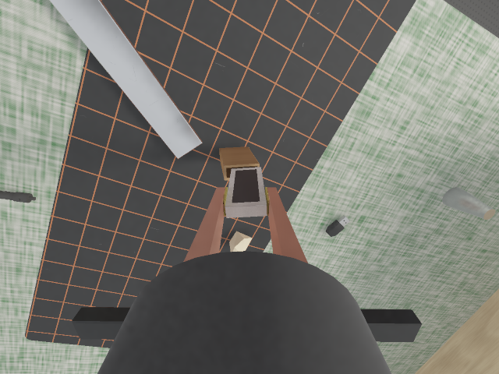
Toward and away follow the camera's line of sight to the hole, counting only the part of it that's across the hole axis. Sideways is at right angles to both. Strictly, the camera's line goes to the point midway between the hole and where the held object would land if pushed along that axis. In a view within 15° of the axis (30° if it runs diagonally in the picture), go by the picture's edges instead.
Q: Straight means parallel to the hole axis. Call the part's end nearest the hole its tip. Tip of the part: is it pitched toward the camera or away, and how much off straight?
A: Away, 4°
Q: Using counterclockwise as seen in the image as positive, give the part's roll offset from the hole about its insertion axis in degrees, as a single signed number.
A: 4
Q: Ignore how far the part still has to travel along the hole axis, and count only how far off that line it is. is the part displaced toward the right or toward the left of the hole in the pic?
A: toward the right
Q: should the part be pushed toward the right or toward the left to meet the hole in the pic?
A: toward the left
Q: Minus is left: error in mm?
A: 3.8 mm
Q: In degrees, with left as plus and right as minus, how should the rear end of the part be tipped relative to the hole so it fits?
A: -9°
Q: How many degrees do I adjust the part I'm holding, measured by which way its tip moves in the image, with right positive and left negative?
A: -9°
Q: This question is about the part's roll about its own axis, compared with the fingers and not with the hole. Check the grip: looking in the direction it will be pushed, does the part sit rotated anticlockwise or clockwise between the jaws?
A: It sits rotated anticlockwise between the jaws.
